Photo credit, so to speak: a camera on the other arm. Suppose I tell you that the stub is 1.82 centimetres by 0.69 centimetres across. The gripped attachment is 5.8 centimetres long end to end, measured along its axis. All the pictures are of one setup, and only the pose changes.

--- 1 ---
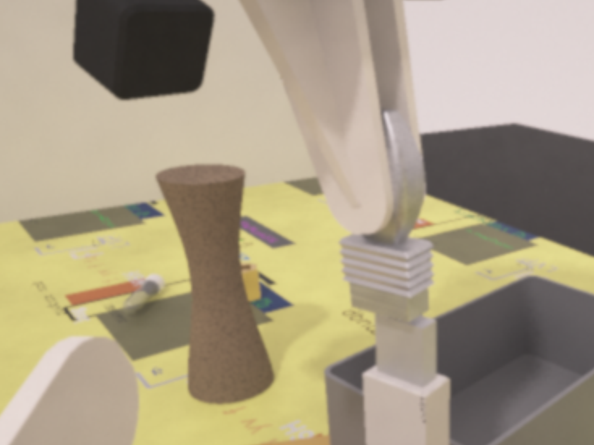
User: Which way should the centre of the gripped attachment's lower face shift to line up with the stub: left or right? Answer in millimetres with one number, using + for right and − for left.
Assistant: 4.5

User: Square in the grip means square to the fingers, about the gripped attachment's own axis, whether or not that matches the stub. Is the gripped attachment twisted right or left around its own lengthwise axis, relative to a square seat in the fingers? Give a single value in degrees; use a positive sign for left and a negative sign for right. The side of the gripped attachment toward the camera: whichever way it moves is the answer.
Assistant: 0

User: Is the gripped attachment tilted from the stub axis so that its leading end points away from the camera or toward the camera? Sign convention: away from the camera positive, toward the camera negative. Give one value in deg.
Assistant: -1

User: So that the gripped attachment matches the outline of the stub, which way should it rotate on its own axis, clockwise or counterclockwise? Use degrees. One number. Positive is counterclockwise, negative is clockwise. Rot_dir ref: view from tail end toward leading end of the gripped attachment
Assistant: 0

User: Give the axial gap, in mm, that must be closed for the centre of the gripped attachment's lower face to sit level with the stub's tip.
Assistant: 2.2 mm

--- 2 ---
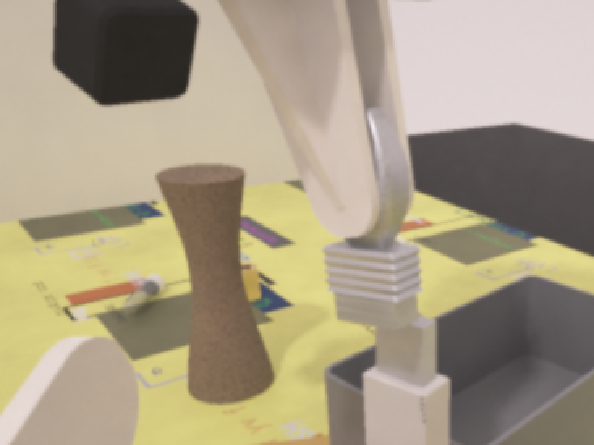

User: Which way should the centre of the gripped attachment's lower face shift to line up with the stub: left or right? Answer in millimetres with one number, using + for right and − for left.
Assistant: 8.1

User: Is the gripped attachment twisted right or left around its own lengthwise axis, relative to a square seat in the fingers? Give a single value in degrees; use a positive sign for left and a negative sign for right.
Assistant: 0

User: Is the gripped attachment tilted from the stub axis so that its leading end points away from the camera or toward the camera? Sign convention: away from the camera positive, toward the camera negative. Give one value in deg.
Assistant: -7

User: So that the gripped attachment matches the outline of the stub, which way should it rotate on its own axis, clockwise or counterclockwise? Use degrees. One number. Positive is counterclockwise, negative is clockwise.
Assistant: 0

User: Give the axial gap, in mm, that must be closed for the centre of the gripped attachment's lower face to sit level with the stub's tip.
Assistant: 3.6 mm

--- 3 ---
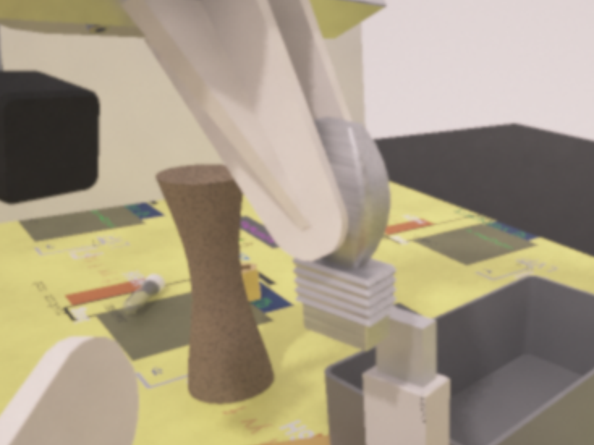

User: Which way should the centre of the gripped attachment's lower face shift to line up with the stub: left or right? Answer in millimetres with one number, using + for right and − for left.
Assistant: 17.0

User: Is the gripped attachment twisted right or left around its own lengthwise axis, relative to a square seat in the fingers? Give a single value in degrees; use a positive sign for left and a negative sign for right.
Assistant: 9

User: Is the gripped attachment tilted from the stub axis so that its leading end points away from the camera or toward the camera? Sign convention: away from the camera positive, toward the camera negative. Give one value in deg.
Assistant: 3

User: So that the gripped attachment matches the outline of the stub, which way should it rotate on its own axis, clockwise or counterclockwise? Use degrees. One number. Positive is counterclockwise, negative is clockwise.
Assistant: -3

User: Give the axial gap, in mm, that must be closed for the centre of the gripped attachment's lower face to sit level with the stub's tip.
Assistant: 2.0 mm

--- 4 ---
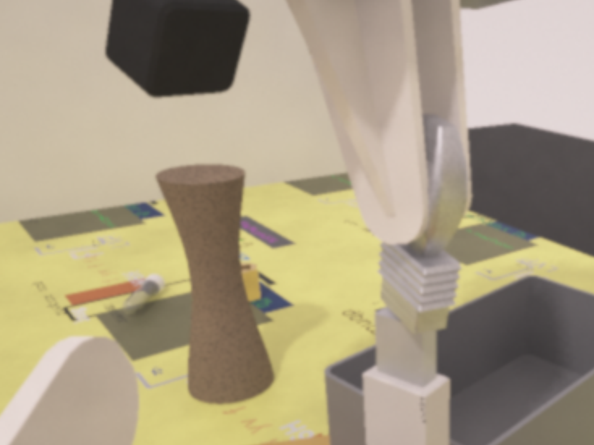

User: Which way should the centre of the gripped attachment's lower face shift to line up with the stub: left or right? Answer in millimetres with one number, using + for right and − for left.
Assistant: -2.1

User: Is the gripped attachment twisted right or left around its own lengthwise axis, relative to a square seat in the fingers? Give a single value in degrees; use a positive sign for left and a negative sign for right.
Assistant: 23

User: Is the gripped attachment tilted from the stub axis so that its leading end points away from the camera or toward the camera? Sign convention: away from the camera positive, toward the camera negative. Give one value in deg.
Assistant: 5

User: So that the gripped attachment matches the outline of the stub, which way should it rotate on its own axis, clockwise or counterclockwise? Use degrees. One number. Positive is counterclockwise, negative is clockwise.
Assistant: 23

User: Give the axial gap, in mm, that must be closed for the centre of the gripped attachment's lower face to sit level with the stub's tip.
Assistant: 1.9 mm

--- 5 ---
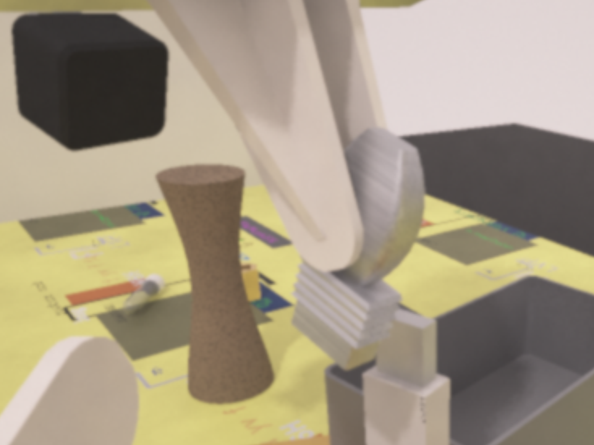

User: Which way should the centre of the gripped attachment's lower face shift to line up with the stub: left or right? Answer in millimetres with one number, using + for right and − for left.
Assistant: 20.6

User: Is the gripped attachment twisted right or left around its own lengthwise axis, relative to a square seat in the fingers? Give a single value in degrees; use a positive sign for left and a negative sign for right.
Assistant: 6

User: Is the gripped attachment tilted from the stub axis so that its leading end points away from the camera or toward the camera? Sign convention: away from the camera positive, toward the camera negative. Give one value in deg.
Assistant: 9

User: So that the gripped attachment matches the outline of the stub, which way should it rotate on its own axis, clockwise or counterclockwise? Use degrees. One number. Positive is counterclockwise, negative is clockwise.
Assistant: 5

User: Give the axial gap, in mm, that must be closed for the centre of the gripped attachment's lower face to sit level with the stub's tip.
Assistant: 4.0 mm

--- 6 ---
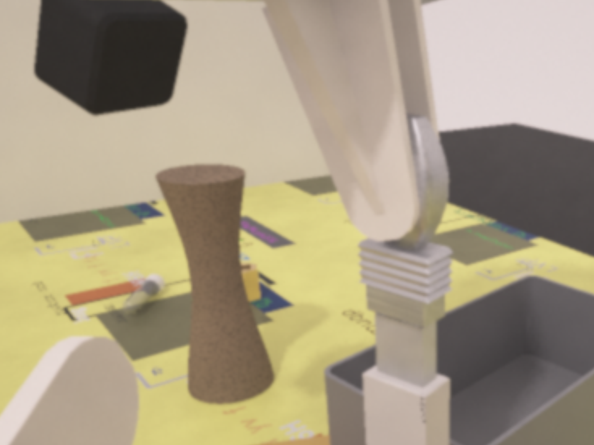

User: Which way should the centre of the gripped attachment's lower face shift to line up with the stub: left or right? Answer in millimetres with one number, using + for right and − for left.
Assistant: -0.2

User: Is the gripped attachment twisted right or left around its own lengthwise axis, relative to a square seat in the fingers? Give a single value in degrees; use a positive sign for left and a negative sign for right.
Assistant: 10

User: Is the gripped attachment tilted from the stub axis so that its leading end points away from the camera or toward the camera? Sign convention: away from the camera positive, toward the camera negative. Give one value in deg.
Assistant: 0

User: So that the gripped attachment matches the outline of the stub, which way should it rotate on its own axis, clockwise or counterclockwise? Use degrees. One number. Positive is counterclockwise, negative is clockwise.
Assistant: 0

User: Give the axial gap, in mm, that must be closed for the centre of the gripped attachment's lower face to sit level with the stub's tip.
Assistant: 1.4 mm

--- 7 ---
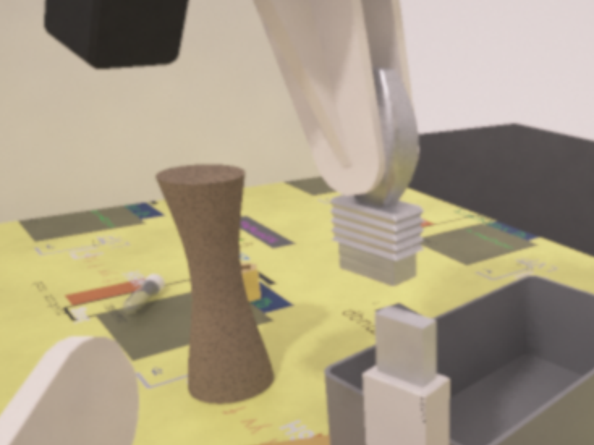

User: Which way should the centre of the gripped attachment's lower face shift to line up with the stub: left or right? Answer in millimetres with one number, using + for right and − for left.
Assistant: 7.8

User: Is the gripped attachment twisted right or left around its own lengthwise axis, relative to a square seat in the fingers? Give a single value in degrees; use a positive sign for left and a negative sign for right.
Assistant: 7

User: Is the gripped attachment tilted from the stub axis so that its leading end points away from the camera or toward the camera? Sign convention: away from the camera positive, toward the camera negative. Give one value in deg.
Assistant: 1

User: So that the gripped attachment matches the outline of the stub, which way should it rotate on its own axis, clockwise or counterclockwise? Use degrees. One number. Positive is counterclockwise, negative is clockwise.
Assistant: 3

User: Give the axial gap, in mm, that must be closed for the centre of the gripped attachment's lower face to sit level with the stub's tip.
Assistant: 12.6 mm

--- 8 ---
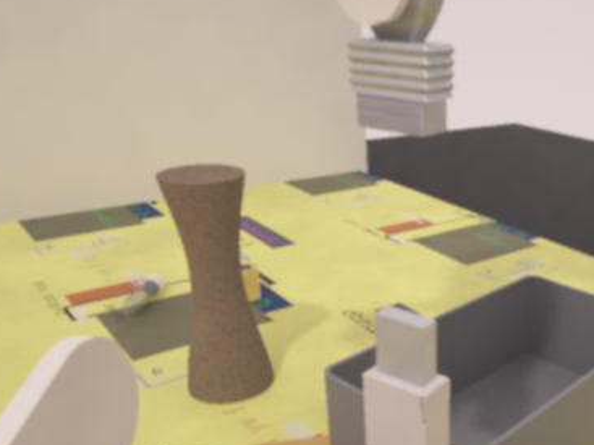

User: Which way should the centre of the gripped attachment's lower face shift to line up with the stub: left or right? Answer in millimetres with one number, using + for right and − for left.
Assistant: 0.0

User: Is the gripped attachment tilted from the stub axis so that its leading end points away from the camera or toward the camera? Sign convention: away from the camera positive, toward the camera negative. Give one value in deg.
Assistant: 0

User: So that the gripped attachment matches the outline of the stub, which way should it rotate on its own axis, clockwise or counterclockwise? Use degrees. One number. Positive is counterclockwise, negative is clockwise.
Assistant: 0

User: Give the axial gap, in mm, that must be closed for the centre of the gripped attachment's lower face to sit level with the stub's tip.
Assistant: 56.0 mm
